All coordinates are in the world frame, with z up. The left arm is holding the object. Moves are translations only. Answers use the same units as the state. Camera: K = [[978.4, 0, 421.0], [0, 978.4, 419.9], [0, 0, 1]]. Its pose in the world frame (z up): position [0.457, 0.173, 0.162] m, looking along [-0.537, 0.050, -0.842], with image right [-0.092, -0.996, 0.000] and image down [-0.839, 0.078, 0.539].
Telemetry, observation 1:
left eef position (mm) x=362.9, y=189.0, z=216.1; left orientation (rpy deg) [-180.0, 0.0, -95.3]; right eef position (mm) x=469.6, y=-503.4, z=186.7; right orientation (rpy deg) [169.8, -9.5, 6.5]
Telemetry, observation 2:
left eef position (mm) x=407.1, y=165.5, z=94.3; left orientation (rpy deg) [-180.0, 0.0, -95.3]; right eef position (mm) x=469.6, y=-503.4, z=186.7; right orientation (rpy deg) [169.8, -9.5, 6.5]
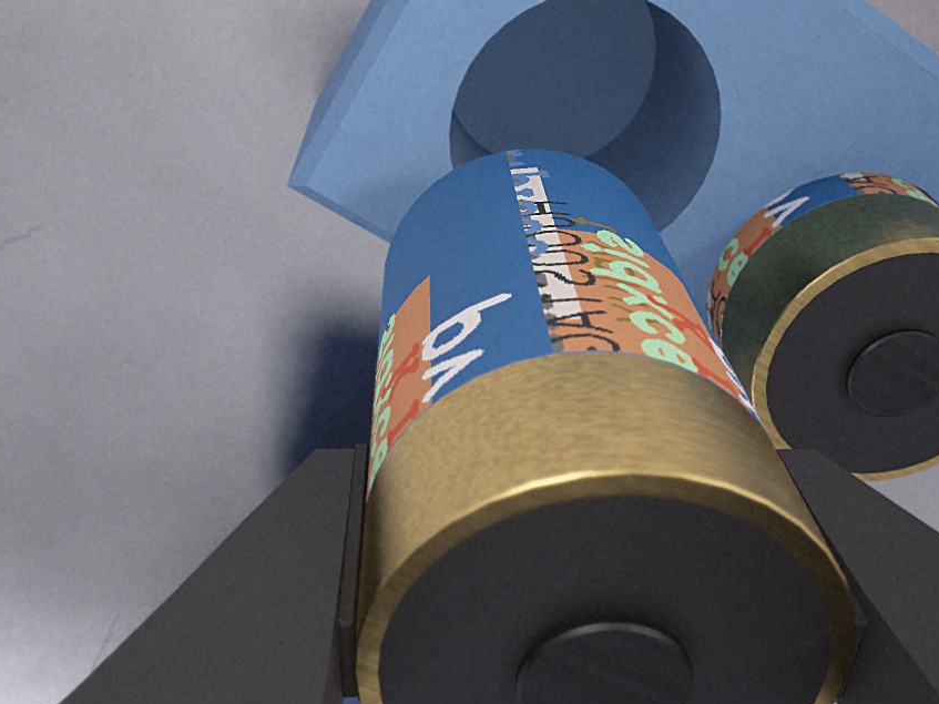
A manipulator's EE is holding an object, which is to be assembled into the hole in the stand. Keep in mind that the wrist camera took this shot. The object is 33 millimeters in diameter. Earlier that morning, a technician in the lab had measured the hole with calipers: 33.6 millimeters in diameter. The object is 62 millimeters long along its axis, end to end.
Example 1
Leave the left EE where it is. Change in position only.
x=0.0, y=0.0, z=0.0

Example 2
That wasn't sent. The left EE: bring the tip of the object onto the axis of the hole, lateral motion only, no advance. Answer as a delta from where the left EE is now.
x=12.5, y=-9.4, z=0.0

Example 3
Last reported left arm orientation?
[-180.0, 0.0, -95.3]
